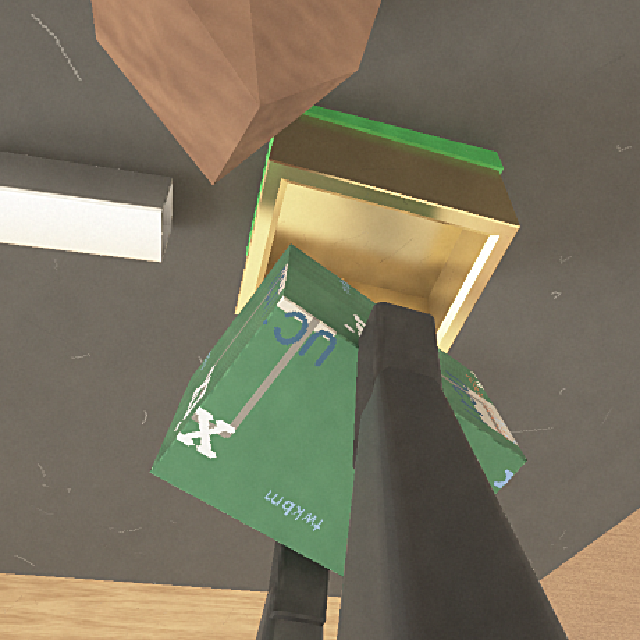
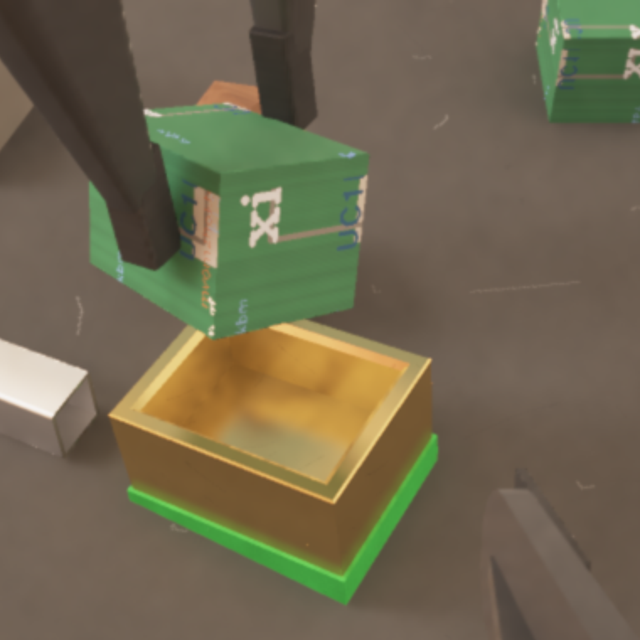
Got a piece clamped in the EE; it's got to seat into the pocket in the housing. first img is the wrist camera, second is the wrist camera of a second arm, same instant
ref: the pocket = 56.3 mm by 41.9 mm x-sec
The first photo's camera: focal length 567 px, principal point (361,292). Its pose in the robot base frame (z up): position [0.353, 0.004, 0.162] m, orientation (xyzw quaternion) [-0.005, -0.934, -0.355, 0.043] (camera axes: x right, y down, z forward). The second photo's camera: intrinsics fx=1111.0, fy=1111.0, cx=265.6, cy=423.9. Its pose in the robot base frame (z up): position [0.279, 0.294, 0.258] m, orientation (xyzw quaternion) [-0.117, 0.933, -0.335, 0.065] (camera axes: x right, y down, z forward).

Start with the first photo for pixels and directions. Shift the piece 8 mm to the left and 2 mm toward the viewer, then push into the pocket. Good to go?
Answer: Not yet. That move goes the wrong way. Tilt the piece's tail end 4° to the left and 22° away from the viewer, pivoting on its leading end. Roll it 22° anticlockwise, as seen from its tail end. Shift the piece 8 mm to the right and 2 mm toward the viewer. Then push it straight in.
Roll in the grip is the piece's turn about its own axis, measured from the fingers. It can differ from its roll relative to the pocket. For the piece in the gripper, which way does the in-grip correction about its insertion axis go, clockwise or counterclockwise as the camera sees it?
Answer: counterclockwise
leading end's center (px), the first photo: (335,374)
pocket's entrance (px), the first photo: (368,273)
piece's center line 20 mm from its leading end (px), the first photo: (339,418)
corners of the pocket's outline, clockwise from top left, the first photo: (286,186), (490,239), (433,343), (257,305)
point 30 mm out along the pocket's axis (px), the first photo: (369,350)
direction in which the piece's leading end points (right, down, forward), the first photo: [-0.09, -0.31, 0.95]
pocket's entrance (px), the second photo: (269,386)
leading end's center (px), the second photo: (217,285)
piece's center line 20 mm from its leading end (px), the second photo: (221,204)
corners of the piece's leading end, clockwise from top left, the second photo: (90,263), (221,241), (352,308), (212,341)
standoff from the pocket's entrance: 36 mm
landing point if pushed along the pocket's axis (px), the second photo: (238,388)
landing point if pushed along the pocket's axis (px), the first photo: (339,279)
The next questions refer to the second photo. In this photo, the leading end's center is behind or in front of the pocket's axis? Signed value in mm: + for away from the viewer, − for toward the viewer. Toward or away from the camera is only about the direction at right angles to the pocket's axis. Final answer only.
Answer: 1
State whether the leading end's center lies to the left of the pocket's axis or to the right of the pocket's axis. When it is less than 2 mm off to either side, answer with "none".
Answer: left
